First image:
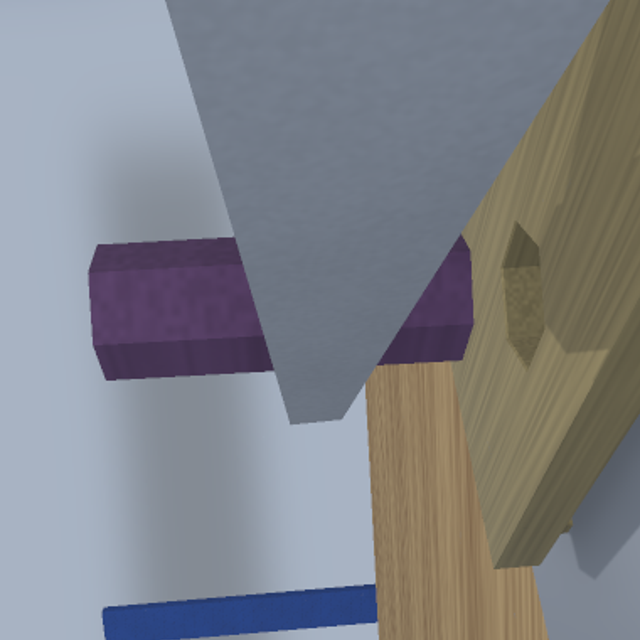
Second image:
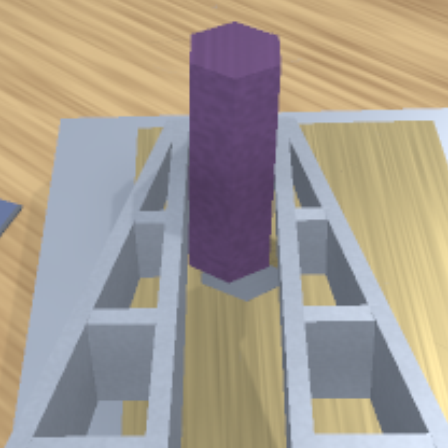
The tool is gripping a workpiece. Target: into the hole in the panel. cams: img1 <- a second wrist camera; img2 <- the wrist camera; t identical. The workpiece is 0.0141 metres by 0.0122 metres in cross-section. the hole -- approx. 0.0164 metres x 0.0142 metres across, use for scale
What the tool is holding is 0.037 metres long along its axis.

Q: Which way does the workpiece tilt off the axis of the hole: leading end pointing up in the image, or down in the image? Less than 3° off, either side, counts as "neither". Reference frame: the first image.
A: neither
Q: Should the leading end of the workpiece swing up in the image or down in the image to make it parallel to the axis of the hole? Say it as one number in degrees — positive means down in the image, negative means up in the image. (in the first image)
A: -1.4
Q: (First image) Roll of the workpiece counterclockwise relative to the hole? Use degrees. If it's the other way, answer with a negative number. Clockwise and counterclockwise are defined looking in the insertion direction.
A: -2.2
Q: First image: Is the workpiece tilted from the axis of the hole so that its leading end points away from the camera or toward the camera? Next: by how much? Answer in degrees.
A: Toward, 1.1°
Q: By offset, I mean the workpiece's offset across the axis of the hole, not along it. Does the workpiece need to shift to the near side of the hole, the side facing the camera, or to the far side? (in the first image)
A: far
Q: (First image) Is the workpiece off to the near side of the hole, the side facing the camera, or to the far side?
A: near
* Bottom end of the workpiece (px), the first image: (459, 292)
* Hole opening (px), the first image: (521, 296)
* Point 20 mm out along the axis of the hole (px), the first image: (340, 310)
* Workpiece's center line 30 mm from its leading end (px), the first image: (170, 309)
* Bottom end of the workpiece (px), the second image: (228, 249)
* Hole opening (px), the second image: (244, 262)
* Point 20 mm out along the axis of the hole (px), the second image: (244, 167)
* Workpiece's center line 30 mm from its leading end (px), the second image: (233, 92)
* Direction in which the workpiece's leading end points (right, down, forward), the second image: [-0.01, 0.84, 0.54]
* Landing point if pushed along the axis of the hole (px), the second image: (229, 287)
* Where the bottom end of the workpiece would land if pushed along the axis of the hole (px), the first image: (537, 286)
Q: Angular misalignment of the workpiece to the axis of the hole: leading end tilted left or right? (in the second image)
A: Left
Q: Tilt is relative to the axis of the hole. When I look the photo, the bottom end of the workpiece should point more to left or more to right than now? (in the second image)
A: right
